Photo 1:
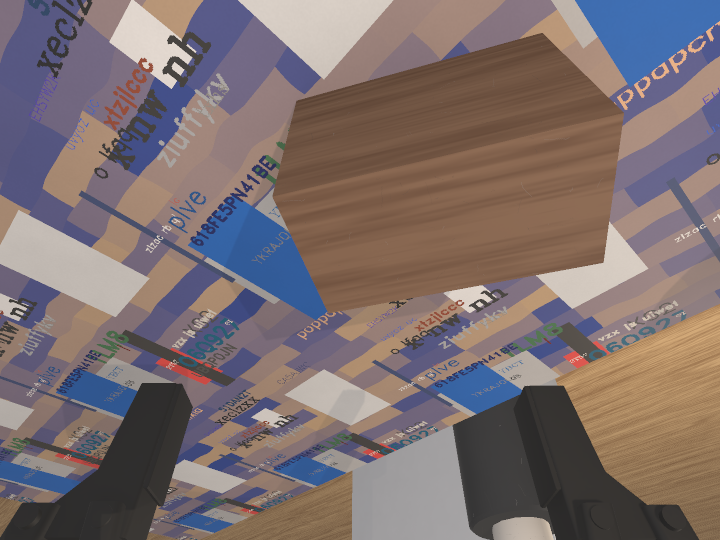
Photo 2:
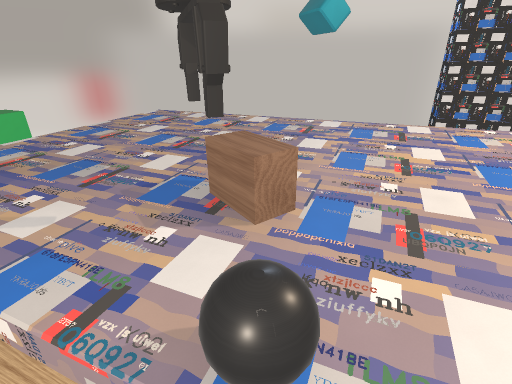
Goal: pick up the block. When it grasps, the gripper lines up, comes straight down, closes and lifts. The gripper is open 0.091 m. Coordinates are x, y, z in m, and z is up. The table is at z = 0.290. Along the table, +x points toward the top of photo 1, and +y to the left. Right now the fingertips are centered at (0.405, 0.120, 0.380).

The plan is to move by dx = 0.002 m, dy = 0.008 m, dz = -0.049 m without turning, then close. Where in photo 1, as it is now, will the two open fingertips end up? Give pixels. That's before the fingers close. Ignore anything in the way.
(202, 267) and (460, 269)

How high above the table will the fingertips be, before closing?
0.040 m

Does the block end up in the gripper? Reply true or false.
false
